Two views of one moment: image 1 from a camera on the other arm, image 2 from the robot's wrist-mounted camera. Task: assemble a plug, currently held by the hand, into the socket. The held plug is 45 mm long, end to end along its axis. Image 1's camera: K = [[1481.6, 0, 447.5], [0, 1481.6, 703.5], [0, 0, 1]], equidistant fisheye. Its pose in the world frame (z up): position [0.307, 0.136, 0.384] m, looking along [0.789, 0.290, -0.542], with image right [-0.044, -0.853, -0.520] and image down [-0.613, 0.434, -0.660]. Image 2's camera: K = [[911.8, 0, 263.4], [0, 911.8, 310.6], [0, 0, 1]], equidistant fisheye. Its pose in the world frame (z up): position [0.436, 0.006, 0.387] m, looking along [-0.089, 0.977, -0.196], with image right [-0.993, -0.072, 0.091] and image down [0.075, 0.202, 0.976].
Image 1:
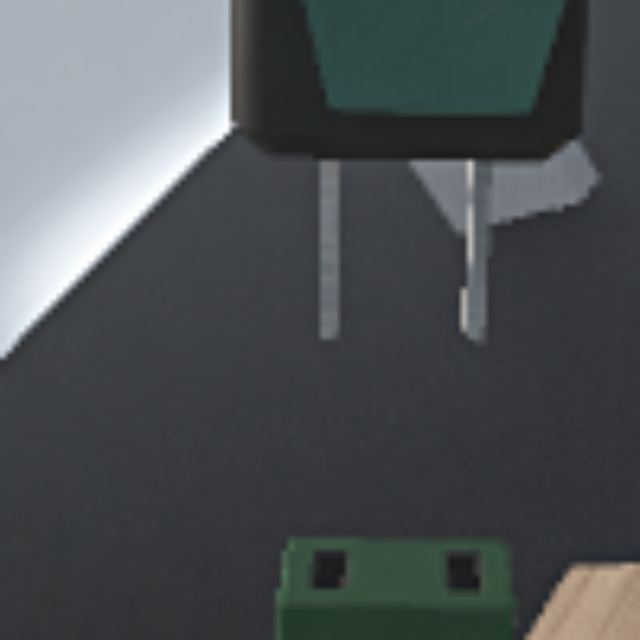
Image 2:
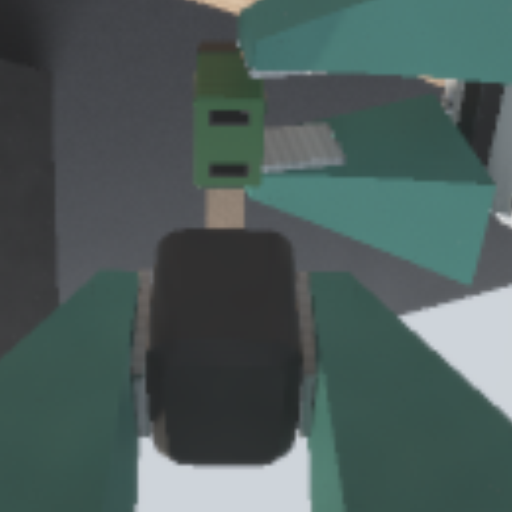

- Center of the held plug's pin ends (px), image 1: (401, 331)
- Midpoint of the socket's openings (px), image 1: (396, 570)
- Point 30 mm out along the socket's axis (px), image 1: (403, 262)
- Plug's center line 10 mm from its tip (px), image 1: (404, 222)
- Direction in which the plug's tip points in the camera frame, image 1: [-0.03, 0.84, 0.54]
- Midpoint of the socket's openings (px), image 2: (229, 144)
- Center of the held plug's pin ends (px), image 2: (225, 219)
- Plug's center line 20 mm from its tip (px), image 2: (224, 296)
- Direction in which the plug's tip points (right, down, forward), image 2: [-0.02, -0.71, 0.71]
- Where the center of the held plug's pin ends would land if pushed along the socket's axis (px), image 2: (226, 144)
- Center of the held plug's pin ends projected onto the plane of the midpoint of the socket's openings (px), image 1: (397, 567)
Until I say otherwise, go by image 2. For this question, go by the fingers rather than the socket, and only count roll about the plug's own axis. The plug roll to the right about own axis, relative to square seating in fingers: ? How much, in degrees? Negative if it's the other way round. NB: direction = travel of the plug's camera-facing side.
0
